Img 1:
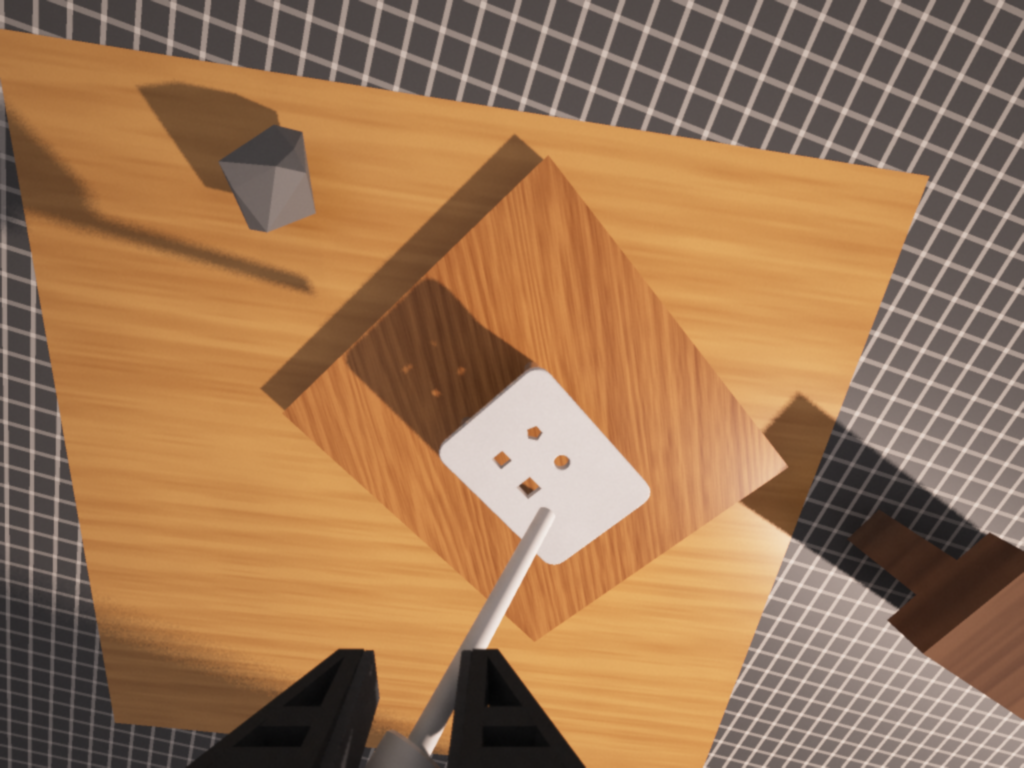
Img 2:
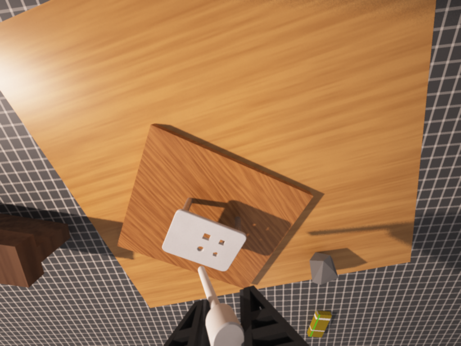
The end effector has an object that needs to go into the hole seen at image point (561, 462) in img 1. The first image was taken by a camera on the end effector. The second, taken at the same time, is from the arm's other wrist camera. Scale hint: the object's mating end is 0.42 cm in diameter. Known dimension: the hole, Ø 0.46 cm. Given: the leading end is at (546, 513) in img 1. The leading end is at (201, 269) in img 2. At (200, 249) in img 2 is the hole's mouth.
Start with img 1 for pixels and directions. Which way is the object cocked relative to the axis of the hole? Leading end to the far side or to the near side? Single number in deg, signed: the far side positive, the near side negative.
-14
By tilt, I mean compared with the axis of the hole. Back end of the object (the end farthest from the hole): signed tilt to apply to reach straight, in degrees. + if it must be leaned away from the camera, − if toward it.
-14°
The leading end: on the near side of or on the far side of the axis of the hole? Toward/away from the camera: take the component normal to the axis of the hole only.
far side
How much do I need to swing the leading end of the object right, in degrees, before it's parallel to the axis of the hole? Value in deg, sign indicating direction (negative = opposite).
-32
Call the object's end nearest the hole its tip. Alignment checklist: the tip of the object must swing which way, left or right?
left
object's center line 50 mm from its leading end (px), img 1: (412, 758)
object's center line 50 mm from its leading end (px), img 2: (220, 320)
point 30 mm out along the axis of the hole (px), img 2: (191, 287)
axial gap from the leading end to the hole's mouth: 2.2 cm
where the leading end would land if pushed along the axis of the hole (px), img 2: (206, 244)
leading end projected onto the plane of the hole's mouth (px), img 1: (540, 470)
